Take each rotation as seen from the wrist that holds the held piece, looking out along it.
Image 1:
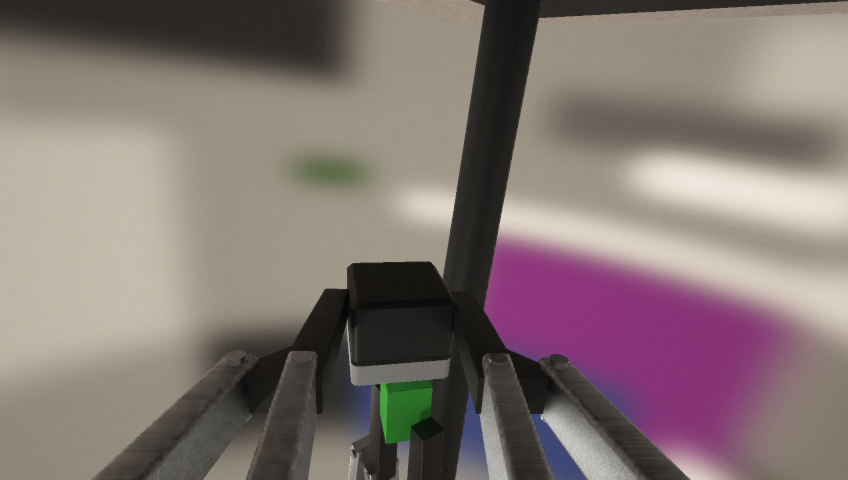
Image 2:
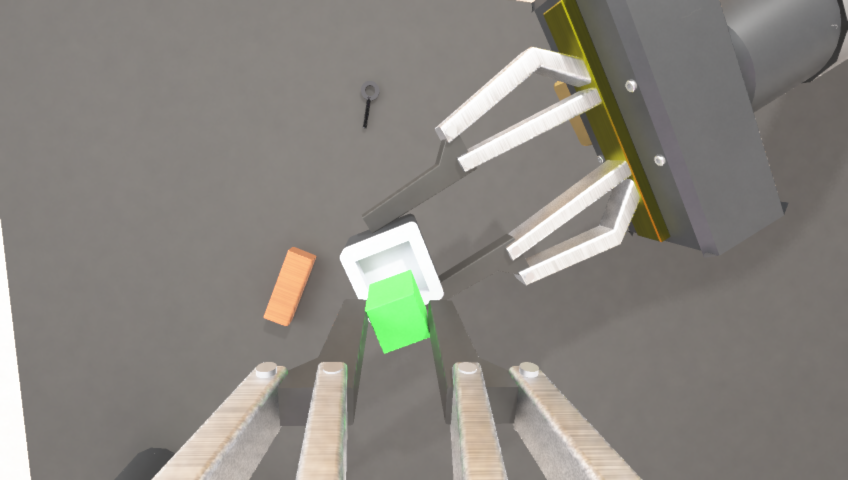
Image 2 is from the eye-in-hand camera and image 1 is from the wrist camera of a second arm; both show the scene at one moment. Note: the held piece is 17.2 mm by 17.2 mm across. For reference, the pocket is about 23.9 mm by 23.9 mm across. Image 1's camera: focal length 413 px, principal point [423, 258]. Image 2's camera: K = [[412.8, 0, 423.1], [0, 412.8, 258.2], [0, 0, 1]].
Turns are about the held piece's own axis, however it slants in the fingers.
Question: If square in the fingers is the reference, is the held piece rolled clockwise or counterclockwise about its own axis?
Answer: Counterclockwise
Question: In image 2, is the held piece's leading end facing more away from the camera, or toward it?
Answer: Away
